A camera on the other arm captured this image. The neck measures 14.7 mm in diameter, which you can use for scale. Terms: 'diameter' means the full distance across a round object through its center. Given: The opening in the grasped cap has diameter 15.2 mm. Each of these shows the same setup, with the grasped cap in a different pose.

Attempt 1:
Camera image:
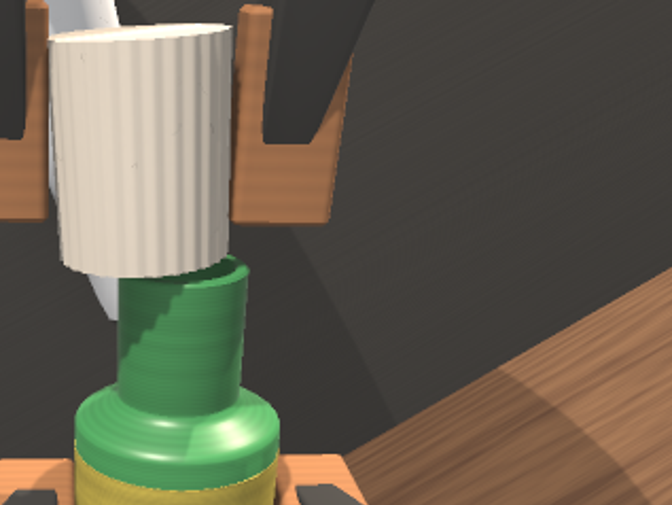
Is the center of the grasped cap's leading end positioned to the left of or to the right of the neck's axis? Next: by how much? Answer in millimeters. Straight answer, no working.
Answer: left, 4.5 mm

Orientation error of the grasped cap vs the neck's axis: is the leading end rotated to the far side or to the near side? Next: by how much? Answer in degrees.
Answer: 0°

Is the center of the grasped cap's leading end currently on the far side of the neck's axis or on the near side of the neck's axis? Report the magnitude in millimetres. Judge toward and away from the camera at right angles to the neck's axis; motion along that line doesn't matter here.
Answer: far side, 0.5 mm

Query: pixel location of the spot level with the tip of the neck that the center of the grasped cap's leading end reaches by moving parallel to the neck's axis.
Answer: (143, 263)

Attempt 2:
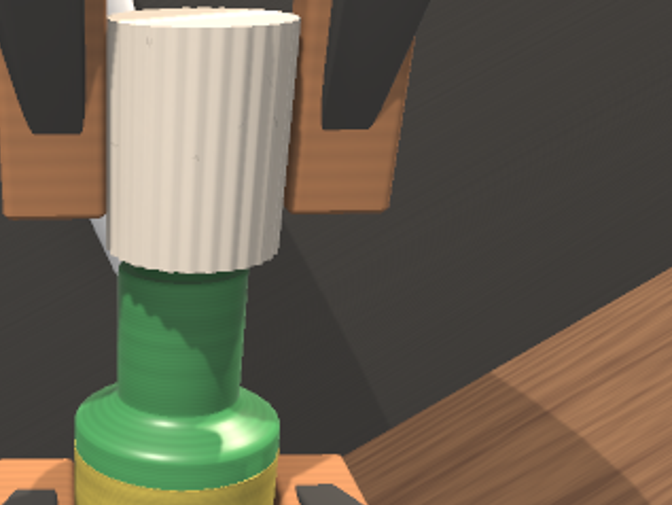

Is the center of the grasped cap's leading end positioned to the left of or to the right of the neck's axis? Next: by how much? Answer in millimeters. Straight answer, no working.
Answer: right, 0.8 mm

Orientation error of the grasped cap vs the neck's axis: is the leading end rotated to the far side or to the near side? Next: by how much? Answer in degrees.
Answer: far side, 2°

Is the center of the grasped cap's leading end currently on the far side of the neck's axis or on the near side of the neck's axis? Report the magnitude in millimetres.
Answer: near side, 1.5 mm

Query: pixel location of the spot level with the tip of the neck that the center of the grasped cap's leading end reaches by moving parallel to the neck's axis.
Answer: (190, 269)

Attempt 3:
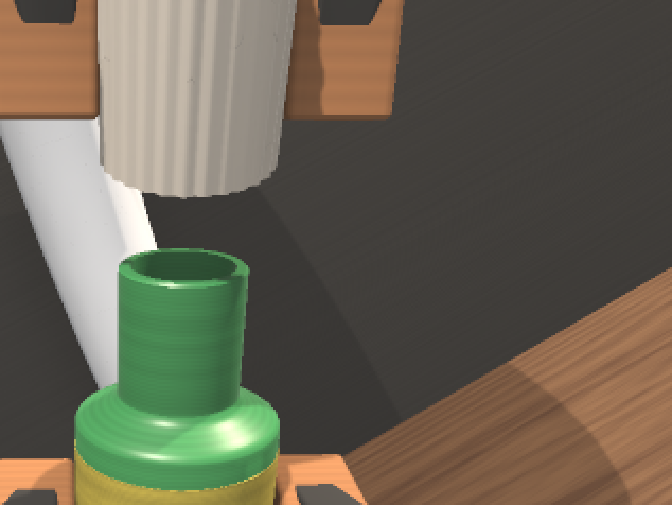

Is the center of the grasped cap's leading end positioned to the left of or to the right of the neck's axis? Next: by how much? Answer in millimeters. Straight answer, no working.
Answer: 0.0 mm

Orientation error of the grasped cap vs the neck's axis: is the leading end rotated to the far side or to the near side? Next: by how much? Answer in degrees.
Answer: far side, 13°

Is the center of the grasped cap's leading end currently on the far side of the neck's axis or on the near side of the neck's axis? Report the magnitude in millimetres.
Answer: 0.0 mm

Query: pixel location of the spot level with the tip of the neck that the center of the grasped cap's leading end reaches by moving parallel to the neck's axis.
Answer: (183, 265)

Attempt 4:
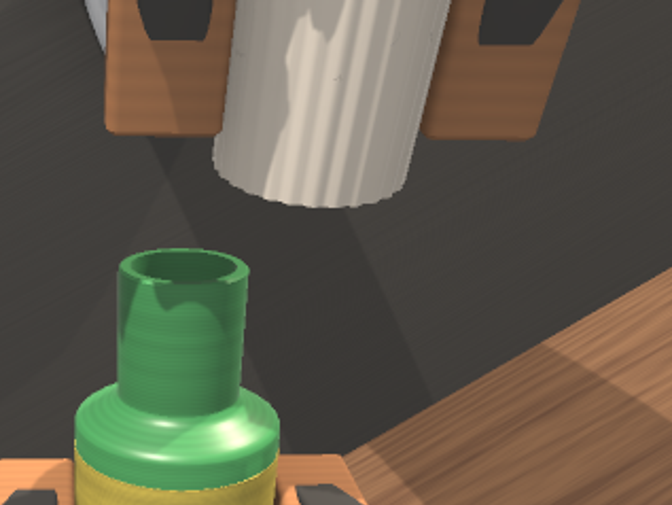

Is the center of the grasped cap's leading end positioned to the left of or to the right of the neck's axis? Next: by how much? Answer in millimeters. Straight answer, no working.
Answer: right, 12.2 mm

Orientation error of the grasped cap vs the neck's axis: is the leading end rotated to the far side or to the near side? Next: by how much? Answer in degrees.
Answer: far side, 12°

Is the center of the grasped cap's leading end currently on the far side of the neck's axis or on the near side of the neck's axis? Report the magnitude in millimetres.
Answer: near side, 6.3 mm

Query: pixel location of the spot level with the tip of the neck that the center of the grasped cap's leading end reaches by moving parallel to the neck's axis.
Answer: (295, 286)

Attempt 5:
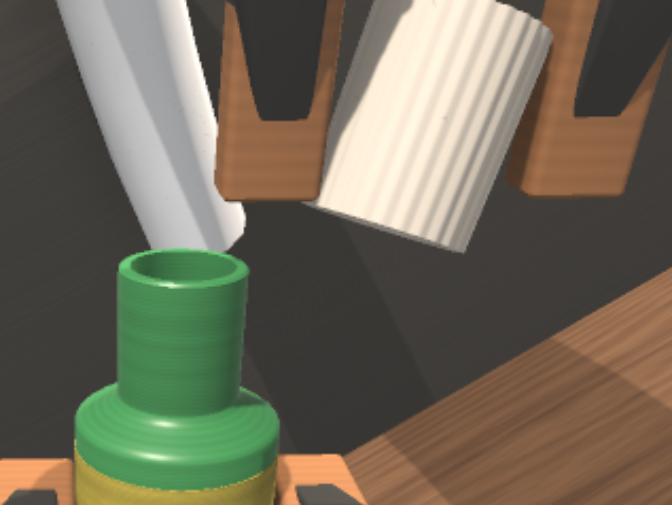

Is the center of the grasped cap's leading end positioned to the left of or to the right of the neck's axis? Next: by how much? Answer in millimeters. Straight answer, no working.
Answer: right, 21.6 mm

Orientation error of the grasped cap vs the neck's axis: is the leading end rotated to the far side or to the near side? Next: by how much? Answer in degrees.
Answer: near side, 14°

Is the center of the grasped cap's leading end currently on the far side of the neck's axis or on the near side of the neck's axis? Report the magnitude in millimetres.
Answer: far side, 7.1 mm

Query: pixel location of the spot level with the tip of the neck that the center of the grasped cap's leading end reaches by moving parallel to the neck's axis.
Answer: (377, 257)

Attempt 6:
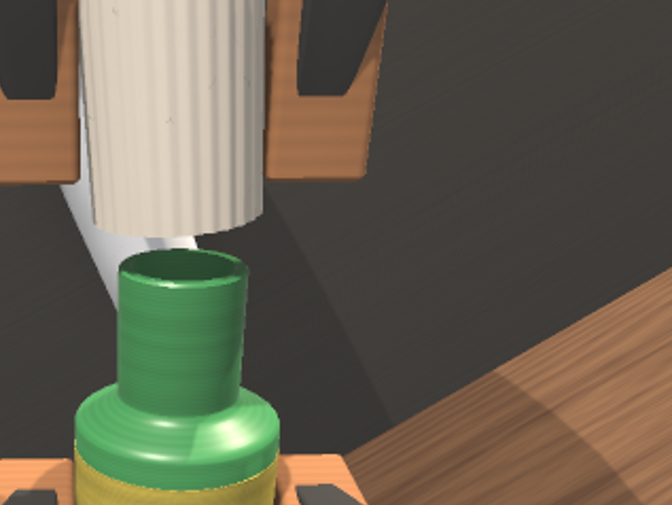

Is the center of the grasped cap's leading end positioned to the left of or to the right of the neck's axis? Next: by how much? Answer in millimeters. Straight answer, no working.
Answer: left, 1.0 mm

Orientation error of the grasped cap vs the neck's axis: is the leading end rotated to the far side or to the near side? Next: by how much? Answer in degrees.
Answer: far side, 1°

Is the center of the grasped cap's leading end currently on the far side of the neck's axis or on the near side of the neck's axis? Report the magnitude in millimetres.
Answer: far side, 1.8 mm

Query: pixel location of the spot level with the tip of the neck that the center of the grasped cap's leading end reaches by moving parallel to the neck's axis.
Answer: (175, 260)

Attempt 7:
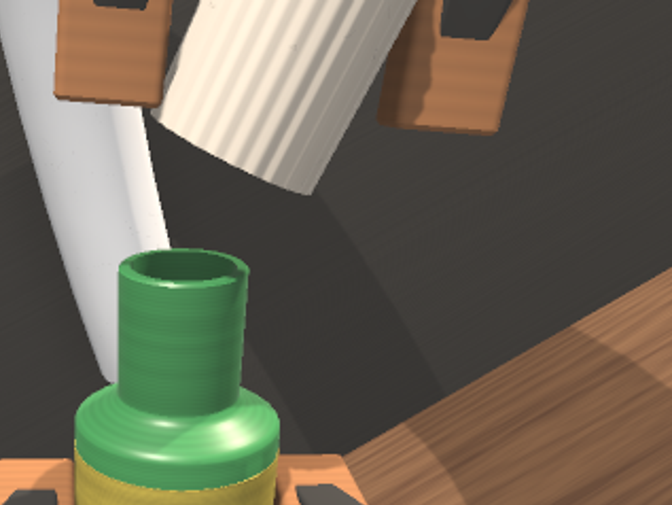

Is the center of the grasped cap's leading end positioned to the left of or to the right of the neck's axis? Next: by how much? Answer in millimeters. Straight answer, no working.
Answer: right, 4.5 mm

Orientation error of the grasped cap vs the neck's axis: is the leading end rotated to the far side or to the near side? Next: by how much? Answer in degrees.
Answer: near side, 3°

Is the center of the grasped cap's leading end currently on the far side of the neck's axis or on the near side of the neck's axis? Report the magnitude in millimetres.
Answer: near side, 0.9 mm

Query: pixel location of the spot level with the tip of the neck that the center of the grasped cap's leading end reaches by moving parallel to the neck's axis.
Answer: (223, 268)
